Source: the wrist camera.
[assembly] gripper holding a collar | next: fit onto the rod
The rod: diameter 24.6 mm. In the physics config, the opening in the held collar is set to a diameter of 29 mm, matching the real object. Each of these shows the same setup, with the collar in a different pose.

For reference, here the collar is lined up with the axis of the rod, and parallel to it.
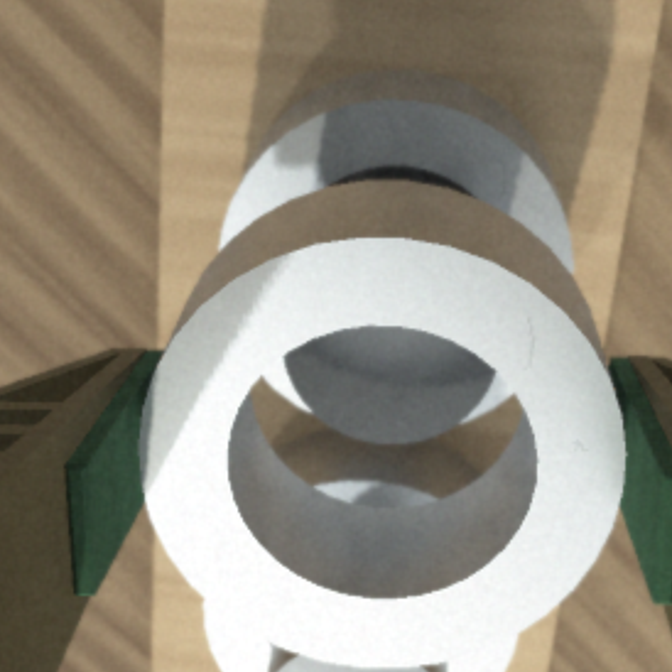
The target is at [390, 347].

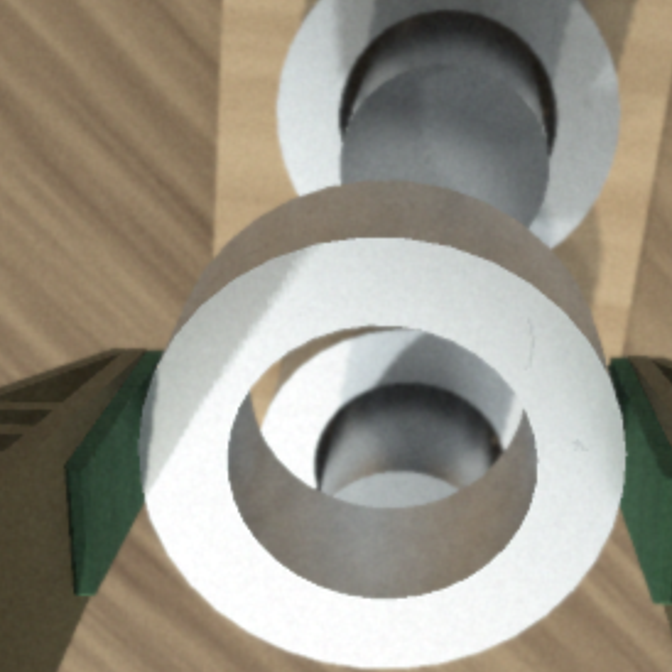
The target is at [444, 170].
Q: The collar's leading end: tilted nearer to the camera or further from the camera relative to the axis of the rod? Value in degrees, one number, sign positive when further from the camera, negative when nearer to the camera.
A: 0

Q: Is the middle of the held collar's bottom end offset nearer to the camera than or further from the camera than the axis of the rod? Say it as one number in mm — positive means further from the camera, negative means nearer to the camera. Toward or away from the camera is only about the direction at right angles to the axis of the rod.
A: 16.7

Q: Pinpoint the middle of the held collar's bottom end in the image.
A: [387, 388]

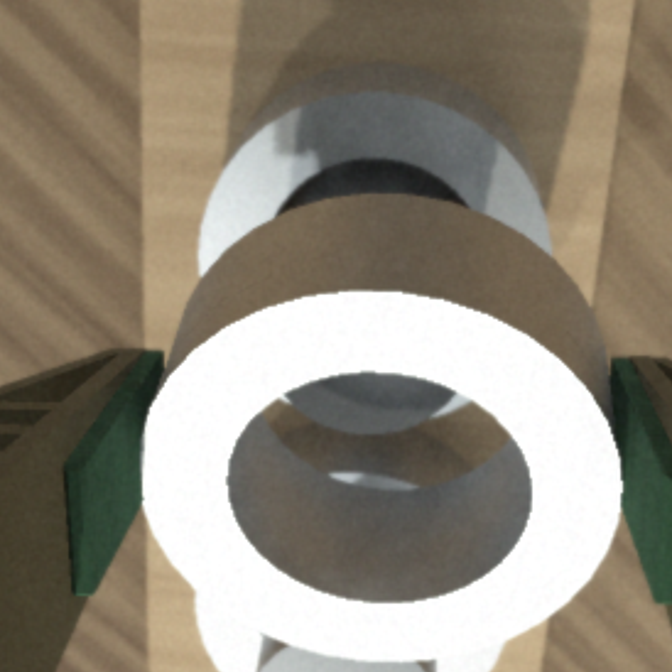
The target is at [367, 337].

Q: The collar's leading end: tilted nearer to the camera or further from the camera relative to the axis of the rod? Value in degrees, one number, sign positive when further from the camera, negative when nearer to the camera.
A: -11

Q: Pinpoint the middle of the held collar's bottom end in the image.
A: [390, 384]

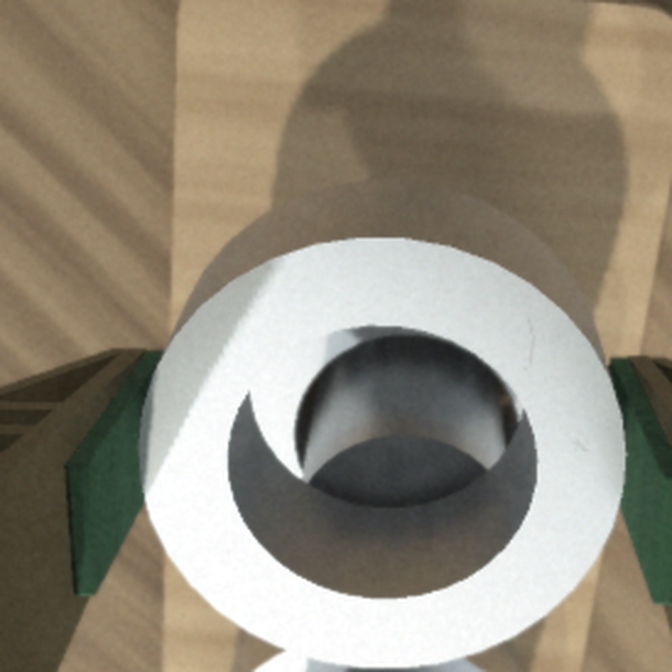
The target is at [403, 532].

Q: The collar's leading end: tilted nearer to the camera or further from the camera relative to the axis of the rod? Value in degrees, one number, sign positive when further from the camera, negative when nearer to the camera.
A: 0

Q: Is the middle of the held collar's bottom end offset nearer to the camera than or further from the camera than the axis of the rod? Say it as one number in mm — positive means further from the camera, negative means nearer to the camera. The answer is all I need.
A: -18.5

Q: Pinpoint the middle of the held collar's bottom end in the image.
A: [387, 388]

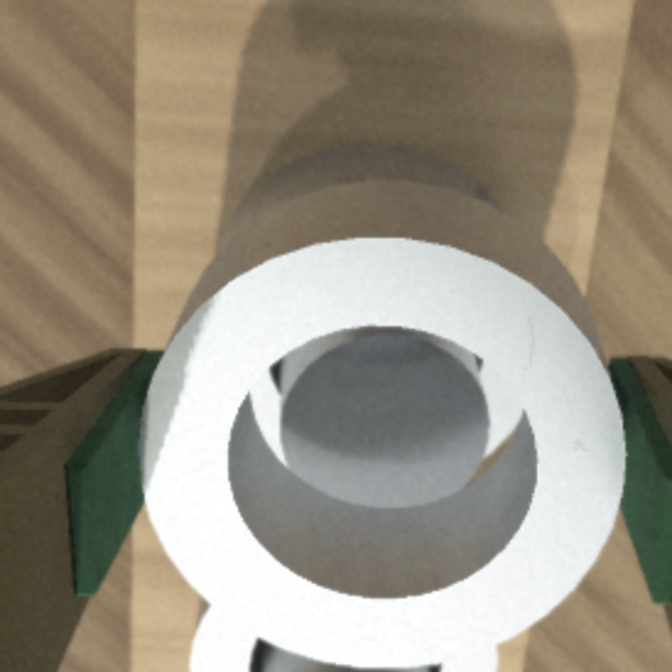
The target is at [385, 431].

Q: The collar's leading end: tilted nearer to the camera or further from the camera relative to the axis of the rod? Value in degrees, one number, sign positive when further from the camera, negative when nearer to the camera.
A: 2

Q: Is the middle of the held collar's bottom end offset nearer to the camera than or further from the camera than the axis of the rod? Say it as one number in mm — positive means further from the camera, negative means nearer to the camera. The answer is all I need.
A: -11.4

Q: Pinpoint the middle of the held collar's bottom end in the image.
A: [387, 388]

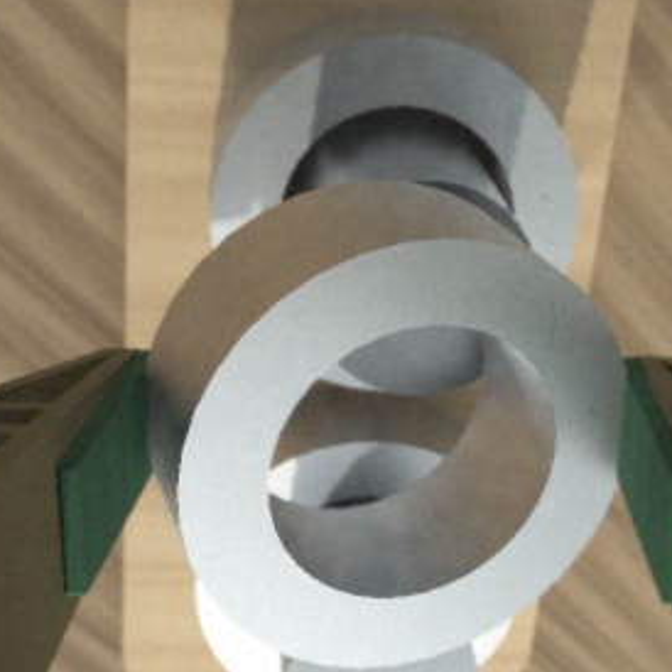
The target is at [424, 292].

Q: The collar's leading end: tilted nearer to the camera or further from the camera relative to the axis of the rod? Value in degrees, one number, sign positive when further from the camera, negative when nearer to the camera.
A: -4

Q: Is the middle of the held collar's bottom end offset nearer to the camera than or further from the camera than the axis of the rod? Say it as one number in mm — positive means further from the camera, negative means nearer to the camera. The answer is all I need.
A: 5.7

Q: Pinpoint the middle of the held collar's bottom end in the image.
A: [357, 388]
